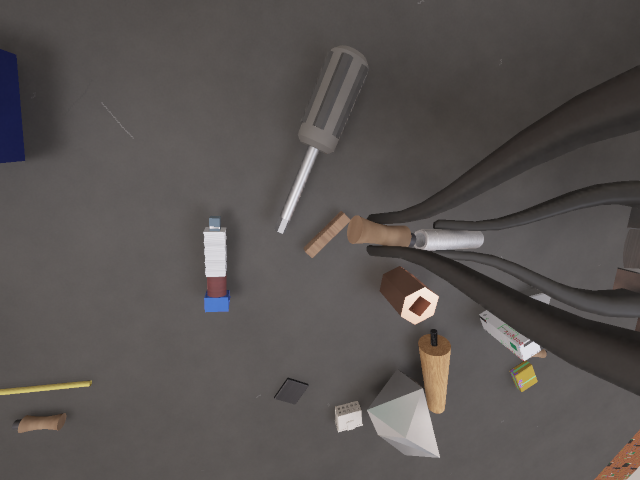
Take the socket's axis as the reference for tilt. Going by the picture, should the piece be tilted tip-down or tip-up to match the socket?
tip-up
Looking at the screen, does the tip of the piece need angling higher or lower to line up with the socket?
Higher
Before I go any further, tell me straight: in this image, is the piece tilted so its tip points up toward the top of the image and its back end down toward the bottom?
No
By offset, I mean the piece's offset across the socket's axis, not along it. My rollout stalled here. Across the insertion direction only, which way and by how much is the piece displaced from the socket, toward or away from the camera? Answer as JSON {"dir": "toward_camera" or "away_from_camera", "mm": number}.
{"dir": "toward_camera", "mm": 3.9}
